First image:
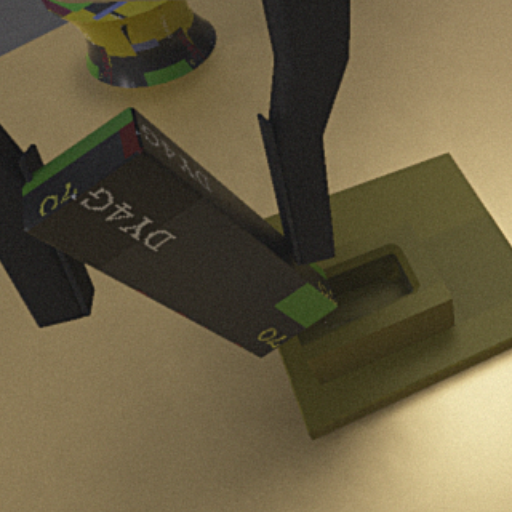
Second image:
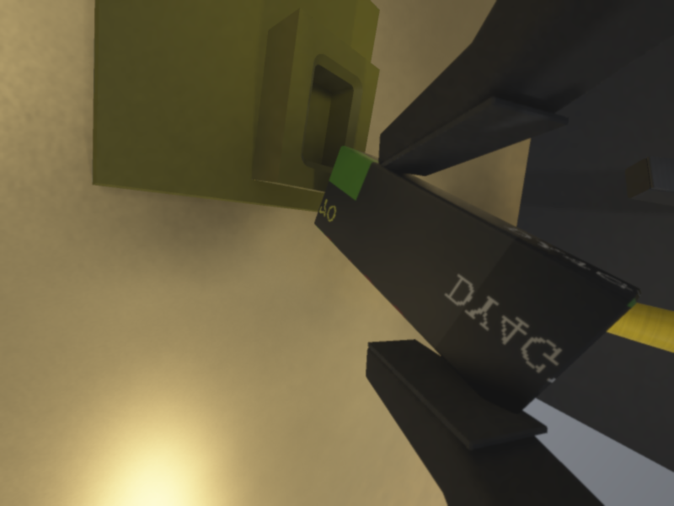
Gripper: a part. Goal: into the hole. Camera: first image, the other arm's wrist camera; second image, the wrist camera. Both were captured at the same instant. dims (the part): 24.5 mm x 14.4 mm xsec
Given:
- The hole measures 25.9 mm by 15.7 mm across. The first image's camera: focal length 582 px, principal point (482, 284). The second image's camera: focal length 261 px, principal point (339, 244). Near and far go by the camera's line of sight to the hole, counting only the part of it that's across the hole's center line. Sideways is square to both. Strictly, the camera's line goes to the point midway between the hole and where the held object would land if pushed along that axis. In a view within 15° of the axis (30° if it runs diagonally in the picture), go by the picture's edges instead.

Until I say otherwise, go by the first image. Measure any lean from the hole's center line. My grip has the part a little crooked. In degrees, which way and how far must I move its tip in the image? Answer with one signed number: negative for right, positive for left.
19°
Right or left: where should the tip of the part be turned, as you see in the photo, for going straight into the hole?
left
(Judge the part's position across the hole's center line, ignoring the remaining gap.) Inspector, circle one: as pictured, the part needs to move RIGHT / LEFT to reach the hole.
Right
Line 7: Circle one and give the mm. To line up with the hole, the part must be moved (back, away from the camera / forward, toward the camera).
Back, away from the camera, 4.2 mm
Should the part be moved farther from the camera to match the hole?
Yes
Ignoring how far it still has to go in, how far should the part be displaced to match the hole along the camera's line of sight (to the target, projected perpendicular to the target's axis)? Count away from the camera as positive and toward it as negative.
+4.2 mm
